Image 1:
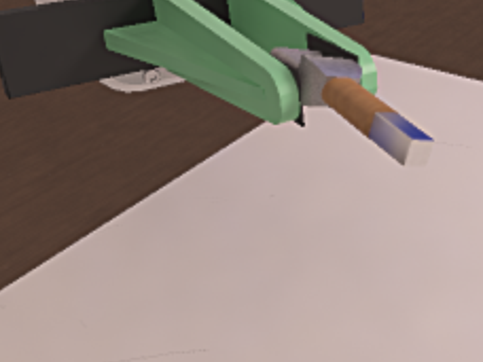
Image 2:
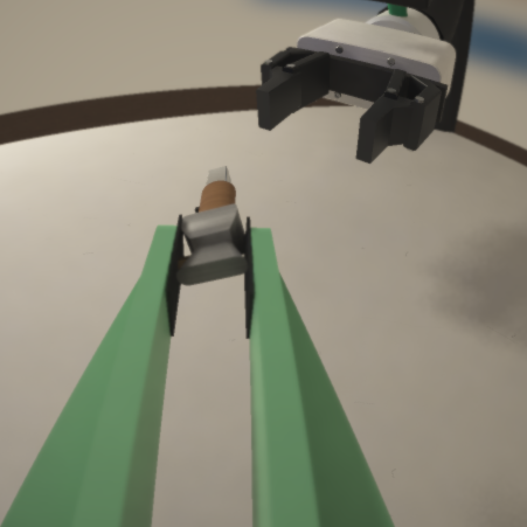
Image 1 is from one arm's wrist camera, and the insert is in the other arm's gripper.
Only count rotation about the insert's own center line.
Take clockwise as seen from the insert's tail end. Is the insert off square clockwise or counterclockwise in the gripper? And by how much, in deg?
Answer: 17.3 degrees counterclockwise
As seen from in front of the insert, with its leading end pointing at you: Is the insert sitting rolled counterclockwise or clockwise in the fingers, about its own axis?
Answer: clockwise
